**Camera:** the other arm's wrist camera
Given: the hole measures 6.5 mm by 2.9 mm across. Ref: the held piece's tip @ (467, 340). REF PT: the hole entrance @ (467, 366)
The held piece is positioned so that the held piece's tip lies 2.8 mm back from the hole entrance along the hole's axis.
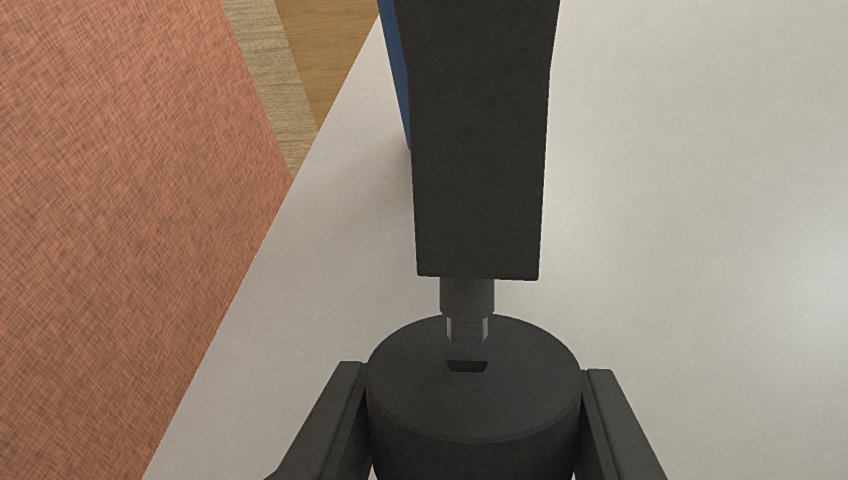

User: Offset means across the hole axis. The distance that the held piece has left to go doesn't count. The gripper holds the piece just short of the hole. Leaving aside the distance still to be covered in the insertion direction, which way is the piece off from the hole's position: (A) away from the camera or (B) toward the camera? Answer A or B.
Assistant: A

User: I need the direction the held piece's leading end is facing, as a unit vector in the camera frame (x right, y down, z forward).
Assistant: [0.03, 0.92, 0.39]

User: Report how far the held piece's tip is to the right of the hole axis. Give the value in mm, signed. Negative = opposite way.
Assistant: 0

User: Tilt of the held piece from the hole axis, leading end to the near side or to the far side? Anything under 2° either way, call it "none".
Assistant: none

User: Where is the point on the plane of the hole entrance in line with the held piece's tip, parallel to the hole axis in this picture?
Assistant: (467, 355)

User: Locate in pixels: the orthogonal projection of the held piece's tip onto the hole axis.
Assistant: (467, 350)

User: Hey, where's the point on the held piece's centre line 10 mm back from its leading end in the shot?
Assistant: (466, 282)

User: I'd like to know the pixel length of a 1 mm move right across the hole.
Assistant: 6.6
